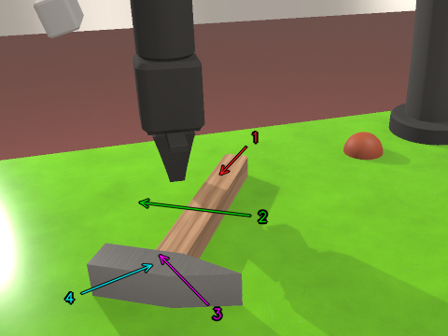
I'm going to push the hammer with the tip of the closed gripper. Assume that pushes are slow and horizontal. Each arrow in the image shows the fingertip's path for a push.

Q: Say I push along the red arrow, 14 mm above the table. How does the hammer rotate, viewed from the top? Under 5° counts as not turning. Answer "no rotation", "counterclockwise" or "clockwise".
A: no rotation
